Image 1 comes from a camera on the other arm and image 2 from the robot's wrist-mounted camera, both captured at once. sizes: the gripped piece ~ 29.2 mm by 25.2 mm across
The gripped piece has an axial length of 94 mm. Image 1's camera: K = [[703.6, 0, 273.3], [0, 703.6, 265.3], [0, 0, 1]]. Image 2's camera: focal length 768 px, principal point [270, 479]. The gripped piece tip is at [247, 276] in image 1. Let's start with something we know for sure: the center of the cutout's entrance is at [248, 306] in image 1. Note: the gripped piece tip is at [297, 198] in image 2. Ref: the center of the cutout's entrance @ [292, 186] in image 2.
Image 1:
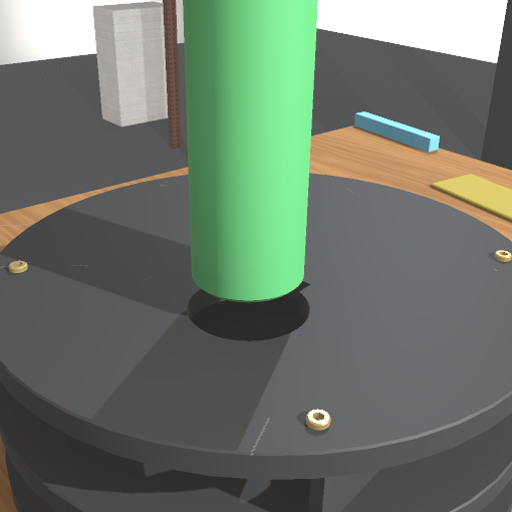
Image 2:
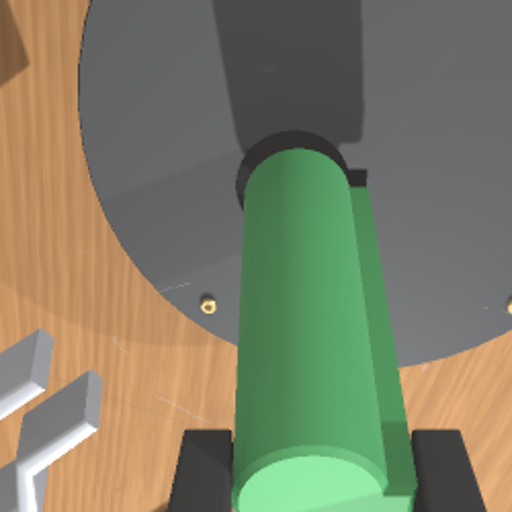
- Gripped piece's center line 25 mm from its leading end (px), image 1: [248, 171]
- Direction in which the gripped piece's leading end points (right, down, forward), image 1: [-0.03, 0.89, 0.46]
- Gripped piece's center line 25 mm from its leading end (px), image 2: [299, 257]
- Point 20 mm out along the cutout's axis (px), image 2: [294, 231]
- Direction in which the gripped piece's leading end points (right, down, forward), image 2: [0.00, -0.76, 0.65]
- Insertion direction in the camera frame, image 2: [0.00, -0.76, 0.65]
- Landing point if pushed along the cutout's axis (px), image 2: [296, 183]
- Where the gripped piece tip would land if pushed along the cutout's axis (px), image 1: [247, 303]
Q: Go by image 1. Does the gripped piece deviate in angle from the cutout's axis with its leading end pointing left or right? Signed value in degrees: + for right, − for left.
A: 0.0
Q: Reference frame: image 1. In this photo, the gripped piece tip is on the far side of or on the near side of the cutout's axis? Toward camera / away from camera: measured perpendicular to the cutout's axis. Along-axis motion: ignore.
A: Far side
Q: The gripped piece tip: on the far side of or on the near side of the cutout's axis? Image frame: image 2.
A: Near side
